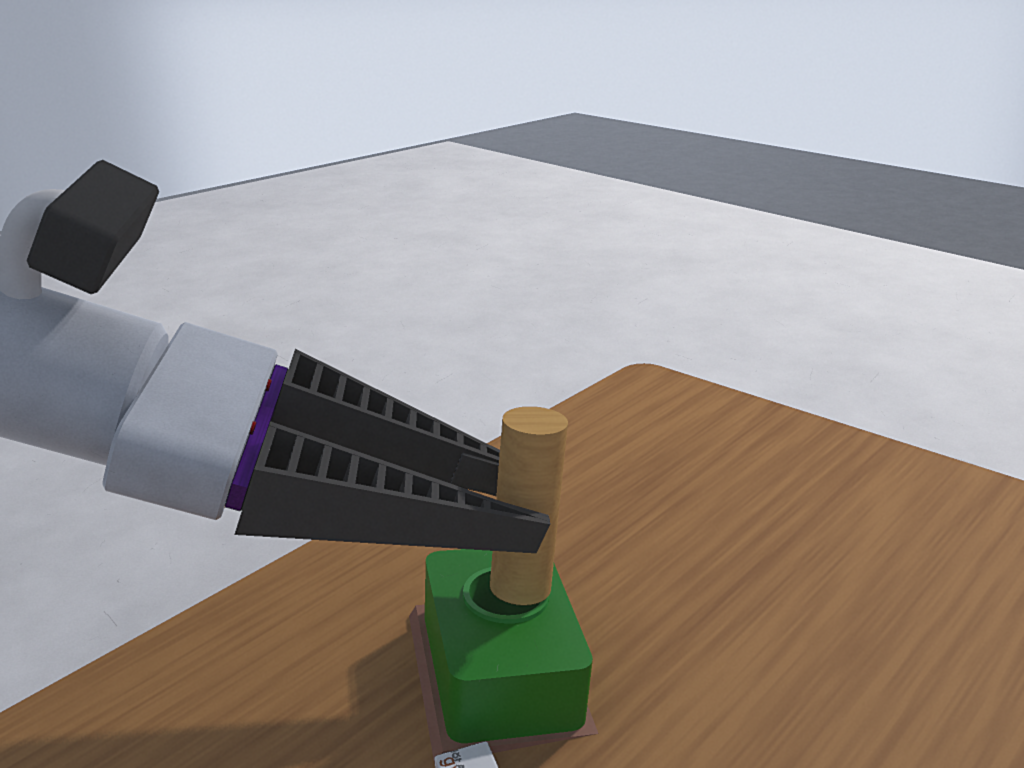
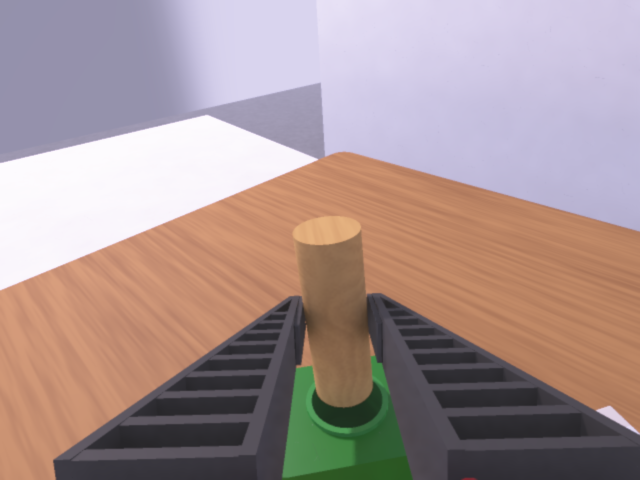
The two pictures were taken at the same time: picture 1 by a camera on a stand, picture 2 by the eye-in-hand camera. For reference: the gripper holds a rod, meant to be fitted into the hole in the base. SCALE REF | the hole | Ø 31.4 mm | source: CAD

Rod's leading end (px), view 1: (520, 586)
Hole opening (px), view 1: (506, 591)
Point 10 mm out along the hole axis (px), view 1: (507, 571)
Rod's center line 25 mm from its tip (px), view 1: (525, 535)
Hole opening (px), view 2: (346, 398)
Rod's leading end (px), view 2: (344, 384)
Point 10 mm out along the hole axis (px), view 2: (345, 381)
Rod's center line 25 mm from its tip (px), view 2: (339, 340)
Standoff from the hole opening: 2.1 mm
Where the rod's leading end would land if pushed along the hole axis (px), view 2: (344, 388)
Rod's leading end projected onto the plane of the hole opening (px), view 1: (520, 590)

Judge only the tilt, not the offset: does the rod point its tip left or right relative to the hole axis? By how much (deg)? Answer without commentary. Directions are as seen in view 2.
2° right

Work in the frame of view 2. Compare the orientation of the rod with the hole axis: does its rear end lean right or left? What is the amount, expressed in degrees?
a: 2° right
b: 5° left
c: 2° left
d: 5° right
c

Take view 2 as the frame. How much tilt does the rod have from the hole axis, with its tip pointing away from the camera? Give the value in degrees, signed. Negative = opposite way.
-1

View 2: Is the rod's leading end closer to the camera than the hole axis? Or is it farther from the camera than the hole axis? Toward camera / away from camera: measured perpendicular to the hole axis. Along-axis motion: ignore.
Farther

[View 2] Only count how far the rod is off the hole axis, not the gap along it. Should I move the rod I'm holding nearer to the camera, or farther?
I should move it nearer.
